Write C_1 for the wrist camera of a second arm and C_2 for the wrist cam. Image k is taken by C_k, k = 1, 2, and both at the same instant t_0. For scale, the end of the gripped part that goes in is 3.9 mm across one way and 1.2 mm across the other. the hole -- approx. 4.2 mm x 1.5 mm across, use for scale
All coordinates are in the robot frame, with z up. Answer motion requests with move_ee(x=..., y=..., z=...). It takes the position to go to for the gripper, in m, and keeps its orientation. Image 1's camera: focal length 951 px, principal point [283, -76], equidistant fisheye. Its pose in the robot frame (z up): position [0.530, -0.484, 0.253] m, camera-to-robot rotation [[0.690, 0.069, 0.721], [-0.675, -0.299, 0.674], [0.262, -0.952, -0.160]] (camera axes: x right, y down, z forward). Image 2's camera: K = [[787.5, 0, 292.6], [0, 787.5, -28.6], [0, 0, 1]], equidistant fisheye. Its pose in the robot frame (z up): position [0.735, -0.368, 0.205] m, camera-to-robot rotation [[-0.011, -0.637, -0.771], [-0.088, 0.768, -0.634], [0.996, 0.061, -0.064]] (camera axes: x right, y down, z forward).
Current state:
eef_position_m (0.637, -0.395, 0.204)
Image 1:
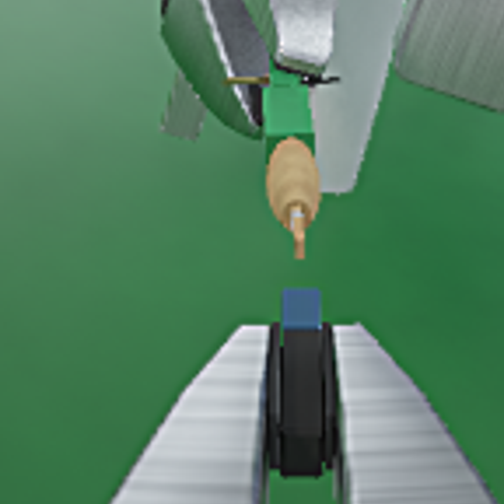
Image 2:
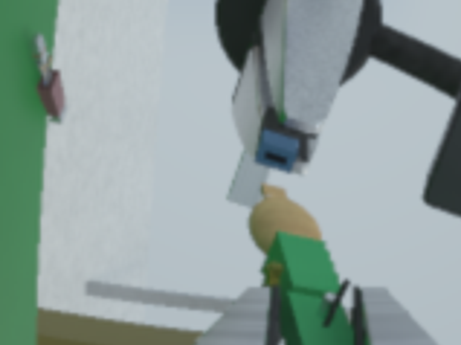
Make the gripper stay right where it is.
move_ee(x=0.637, y=-0.395, z=0.204)
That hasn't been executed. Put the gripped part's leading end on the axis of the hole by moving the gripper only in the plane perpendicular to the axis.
move_ee(x=0.637, y=-0.395, z=0.204)
